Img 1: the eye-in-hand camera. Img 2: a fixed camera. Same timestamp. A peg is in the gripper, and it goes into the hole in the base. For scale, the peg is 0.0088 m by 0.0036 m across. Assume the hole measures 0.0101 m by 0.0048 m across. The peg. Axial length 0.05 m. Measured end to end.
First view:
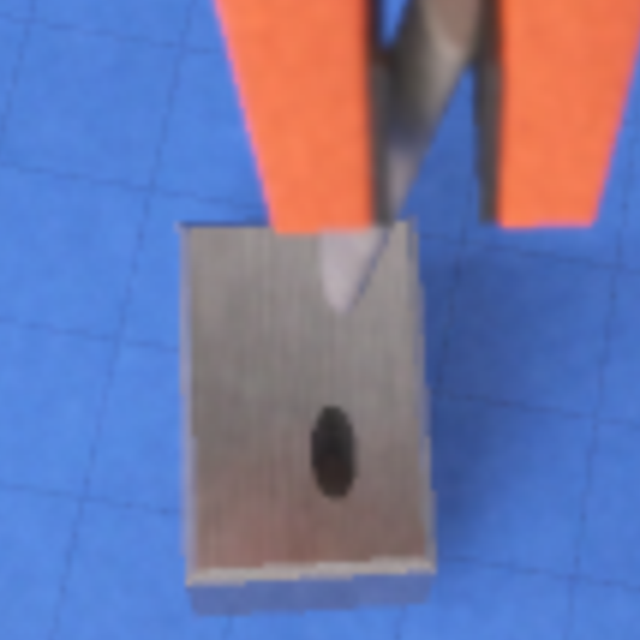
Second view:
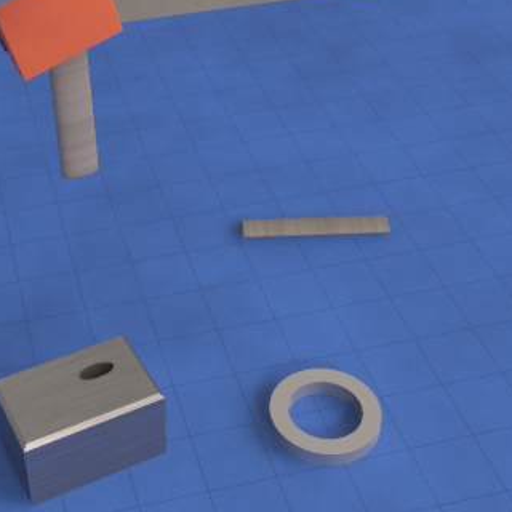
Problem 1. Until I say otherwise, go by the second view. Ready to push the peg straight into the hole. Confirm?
Not yet. Swing the peg's top 6 degrees to the near side, pivoting on its tip. Then slide it straight in.
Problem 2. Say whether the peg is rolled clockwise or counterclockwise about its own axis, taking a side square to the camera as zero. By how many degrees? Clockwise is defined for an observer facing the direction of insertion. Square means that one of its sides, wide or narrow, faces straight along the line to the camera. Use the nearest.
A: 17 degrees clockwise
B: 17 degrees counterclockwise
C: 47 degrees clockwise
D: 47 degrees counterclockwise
B
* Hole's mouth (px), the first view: (333, 452)
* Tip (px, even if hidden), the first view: (342, 260)
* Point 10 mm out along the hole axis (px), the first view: (334, 430)
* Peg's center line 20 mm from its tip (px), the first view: (379, 170)
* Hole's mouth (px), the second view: (96, 370)
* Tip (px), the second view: (80, 174)
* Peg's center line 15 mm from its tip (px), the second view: (74, 116)
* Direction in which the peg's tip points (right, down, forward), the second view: [0.06, 0.85, 0.53]
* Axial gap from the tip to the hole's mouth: 65.2 mm
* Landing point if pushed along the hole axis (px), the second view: (96, 370)
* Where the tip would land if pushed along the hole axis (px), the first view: (333, 453)
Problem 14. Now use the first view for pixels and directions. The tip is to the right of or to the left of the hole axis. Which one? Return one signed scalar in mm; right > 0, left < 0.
0.0
